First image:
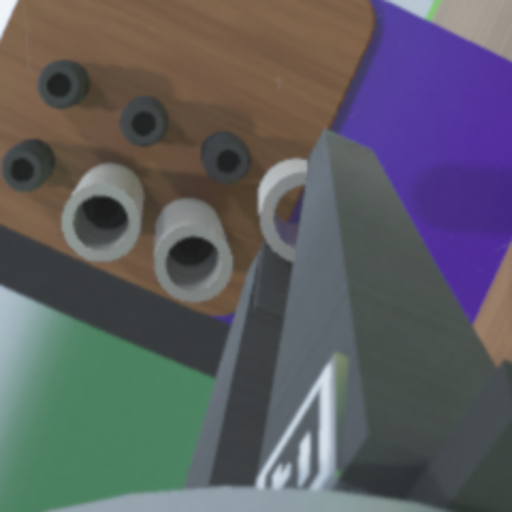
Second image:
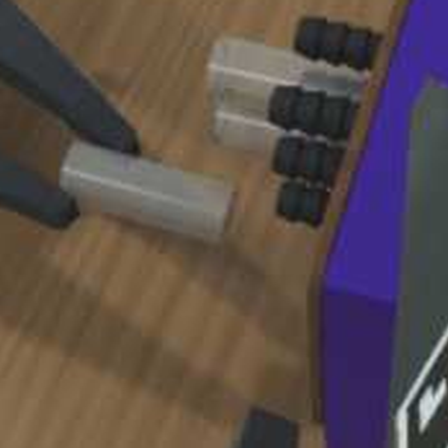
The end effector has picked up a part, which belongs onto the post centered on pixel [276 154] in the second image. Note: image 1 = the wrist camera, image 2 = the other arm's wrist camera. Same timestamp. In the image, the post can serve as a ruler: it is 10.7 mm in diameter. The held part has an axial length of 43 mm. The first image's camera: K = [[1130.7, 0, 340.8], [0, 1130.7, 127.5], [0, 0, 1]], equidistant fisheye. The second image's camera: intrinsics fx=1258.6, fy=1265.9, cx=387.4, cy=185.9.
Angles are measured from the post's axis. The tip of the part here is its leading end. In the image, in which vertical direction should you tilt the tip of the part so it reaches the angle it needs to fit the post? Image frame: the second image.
Up

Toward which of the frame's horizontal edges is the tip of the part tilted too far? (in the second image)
Toward the bottom edge

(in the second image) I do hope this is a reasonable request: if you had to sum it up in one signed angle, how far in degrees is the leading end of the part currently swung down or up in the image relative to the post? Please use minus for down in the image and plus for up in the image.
-2°

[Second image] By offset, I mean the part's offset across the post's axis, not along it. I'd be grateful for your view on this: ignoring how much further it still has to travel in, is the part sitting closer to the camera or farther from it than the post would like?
farther

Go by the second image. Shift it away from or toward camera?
Toward

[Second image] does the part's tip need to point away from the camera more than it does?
no

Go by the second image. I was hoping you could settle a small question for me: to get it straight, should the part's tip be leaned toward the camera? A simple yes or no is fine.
Yes

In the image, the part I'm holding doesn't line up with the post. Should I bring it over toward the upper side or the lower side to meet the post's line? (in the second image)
upper
